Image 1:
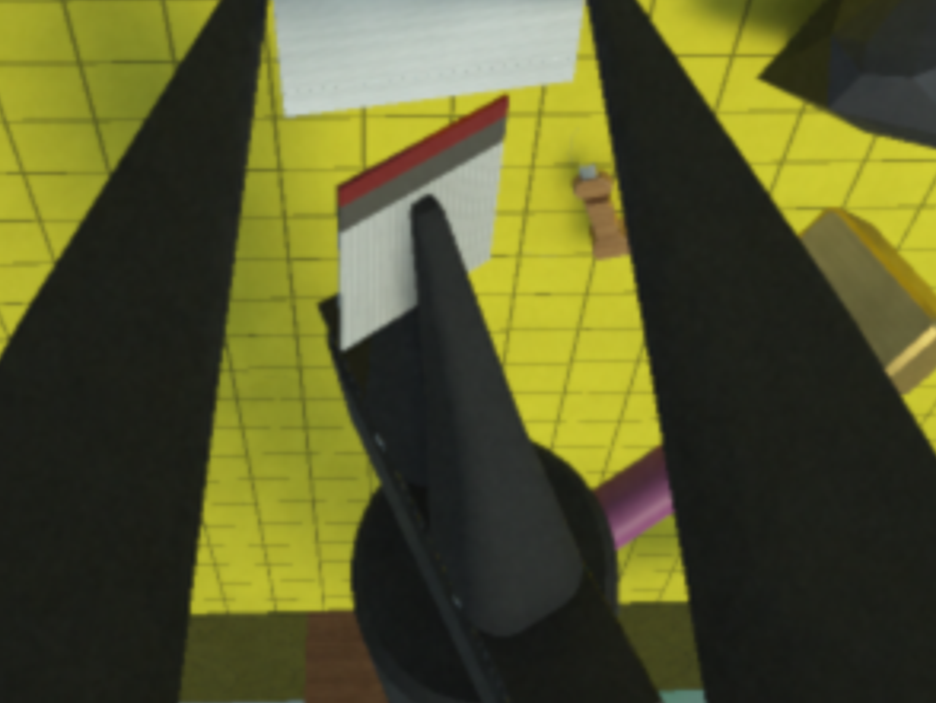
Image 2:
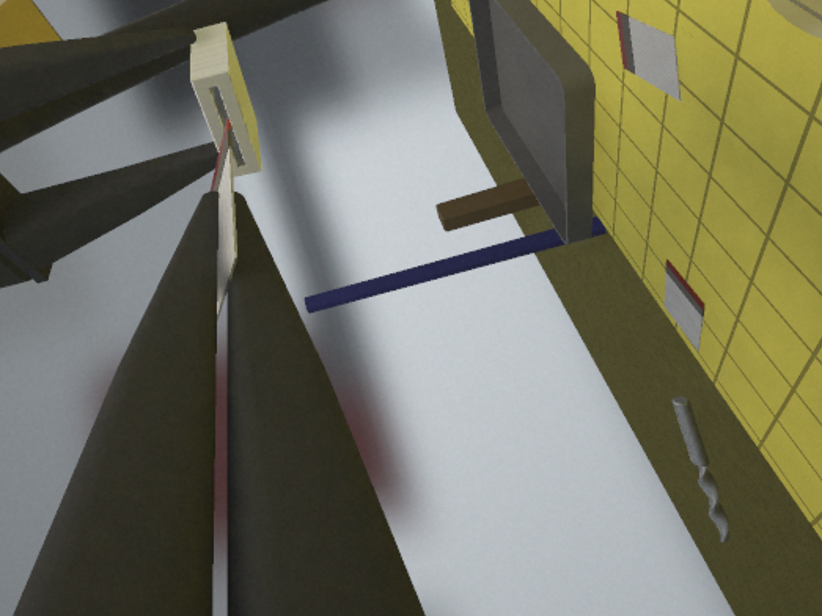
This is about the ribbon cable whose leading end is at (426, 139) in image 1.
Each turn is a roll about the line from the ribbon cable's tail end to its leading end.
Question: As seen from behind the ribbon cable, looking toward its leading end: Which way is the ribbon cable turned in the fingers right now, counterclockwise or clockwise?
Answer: clockwise
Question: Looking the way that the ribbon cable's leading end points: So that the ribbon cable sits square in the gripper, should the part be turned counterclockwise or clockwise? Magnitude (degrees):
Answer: counterclockwise, 8°
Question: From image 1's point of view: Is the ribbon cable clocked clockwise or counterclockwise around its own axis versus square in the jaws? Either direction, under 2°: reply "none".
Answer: counterclockwise
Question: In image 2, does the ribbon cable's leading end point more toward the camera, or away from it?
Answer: away
